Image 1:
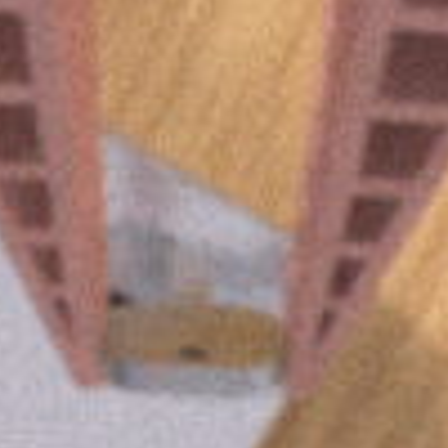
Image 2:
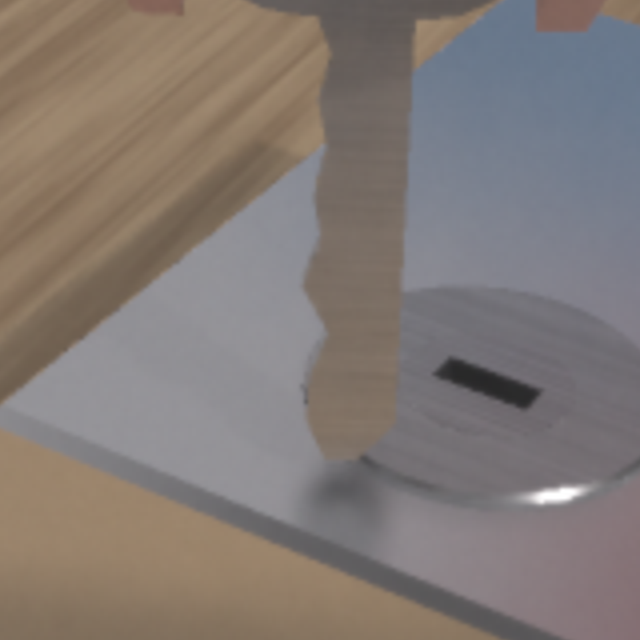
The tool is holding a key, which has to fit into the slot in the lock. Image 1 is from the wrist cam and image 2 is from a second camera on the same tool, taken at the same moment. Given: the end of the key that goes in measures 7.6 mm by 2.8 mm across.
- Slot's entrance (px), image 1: x=128, y=308
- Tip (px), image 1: x=197, y=248
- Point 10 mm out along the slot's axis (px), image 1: x=122, y=316
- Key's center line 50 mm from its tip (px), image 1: x=192, y=361
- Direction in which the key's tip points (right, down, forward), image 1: [0.03, -0.40, 0.92]
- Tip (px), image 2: x=340, y=451
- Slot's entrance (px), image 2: x=487, y=383
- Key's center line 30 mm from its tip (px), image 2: x=358, y=53
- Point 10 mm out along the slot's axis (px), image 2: x=499, y=272
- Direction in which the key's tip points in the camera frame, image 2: [-0.04, 0.96, 0.28]
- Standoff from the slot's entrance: 0.5 mm
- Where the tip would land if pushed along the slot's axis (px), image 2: x=340, y=457
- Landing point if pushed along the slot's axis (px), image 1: x=197, y=247

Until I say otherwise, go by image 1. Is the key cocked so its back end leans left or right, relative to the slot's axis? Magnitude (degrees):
Right, 1.0°

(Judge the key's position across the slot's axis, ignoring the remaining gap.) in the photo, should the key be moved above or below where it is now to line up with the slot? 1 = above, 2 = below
2

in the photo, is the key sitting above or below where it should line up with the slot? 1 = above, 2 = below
1

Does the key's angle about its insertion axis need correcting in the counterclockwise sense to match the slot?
No.

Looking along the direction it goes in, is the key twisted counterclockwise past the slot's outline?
Yes.

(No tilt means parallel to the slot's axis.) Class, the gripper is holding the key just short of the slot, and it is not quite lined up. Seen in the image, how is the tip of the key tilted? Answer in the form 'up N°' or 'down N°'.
up 11.5°

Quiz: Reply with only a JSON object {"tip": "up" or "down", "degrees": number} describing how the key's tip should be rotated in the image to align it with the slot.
{"tip": "down", "degrees": 11.5}
